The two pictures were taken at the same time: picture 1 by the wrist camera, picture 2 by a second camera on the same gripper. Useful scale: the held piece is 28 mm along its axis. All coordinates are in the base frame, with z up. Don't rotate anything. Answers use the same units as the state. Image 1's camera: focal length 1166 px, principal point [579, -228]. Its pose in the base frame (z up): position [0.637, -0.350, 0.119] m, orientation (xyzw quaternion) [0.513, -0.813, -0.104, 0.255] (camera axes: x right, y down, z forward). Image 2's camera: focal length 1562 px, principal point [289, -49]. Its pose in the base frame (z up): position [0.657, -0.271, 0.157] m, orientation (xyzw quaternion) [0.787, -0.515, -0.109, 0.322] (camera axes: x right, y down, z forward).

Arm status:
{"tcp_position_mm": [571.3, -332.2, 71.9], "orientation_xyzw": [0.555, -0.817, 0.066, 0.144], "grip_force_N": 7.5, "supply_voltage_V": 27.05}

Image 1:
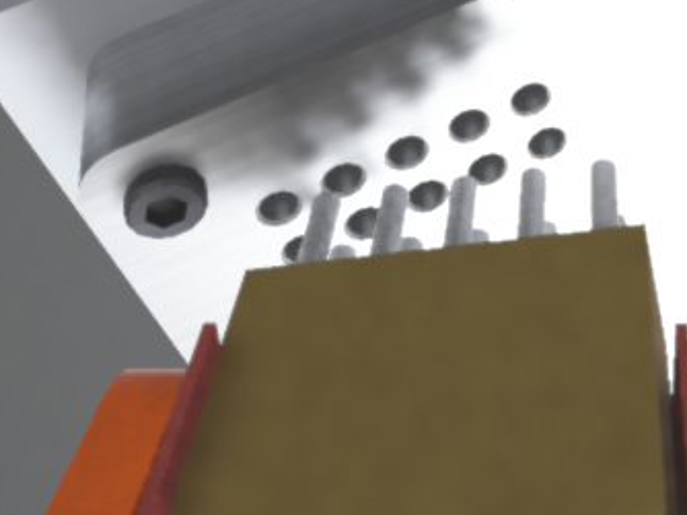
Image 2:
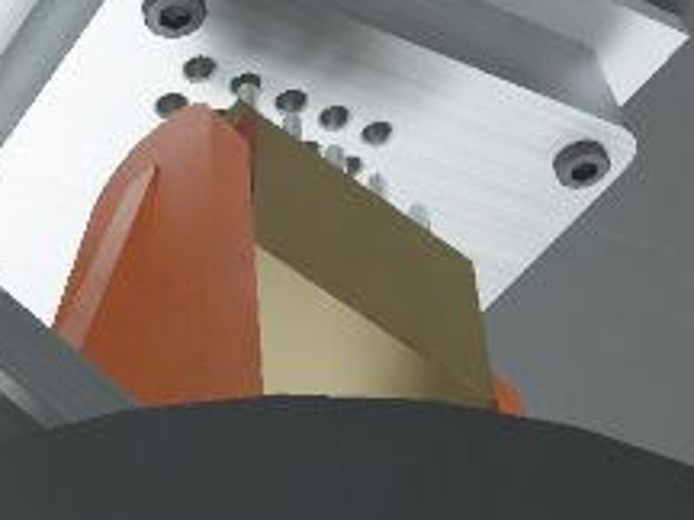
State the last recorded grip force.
7.5 N
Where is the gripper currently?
[571.3, -332.2, 71.9]
